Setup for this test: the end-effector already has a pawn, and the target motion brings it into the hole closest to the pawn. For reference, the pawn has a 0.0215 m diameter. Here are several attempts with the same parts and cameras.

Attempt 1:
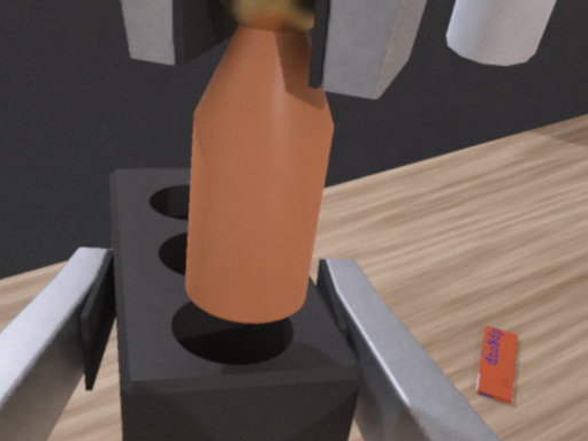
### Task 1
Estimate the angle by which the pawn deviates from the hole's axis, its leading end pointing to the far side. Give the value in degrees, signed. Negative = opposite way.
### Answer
-1
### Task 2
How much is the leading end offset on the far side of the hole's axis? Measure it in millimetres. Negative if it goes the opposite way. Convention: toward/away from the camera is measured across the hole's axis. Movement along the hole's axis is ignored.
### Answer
-4.4
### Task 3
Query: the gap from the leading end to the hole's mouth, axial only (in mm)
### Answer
11.1

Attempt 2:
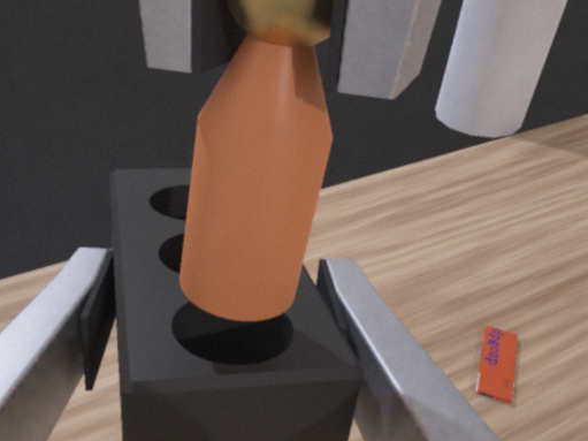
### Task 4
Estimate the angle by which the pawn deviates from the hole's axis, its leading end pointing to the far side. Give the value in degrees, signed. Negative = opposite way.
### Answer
2
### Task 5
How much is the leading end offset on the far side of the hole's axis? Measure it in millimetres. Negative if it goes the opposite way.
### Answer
-0.8
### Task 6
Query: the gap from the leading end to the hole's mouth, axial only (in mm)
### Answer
9.4

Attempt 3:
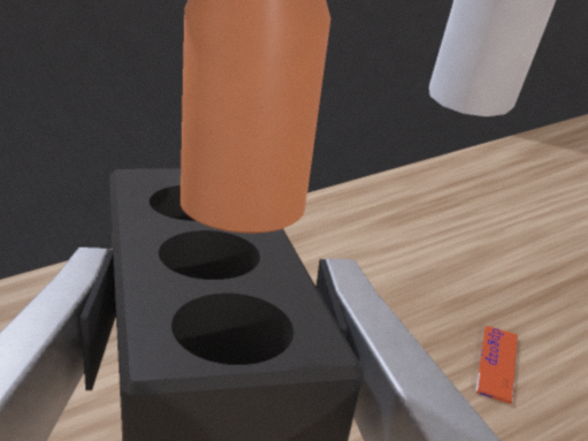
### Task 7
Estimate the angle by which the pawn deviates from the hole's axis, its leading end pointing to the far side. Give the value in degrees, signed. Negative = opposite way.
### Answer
0
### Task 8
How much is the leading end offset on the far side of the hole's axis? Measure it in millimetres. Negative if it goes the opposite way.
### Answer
-0.1
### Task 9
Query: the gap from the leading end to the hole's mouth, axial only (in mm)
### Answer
25.6
